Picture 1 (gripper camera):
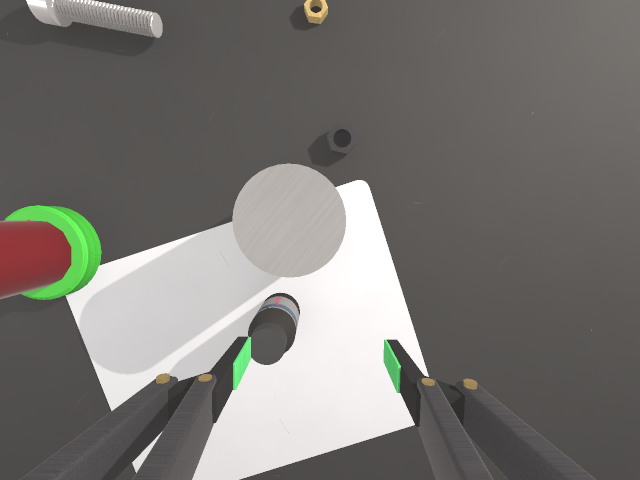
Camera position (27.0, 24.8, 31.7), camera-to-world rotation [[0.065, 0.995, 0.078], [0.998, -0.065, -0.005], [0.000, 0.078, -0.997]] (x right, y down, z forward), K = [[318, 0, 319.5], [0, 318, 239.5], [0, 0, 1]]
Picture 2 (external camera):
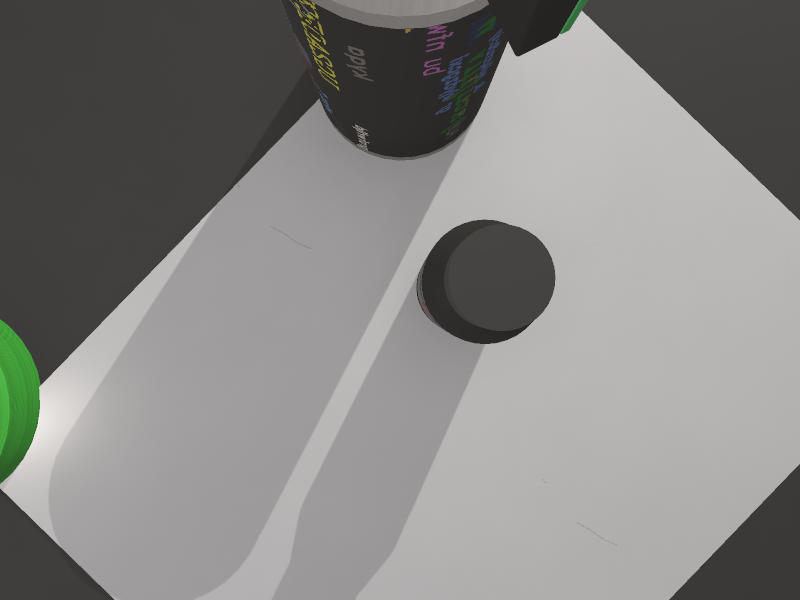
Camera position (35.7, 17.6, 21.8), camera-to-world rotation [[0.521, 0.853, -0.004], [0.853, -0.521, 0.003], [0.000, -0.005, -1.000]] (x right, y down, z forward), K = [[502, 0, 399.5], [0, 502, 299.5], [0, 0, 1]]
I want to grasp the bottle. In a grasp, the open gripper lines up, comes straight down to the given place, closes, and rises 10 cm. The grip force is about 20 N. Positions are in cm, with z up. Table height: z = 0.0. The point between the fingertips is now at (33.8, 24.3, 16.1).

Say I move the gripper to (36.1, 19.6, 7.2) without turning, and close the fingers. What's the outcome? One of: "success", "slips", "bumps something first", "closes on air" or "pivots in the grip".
success

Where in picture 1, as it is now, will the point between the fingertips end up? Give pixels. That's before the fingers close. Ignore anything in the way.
(261, 334)

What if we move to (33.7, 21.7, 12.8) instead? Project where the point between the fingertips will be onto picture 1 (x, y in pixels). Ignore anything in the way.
(274, 327)

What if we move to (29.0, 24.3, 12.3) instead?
(312, 248)
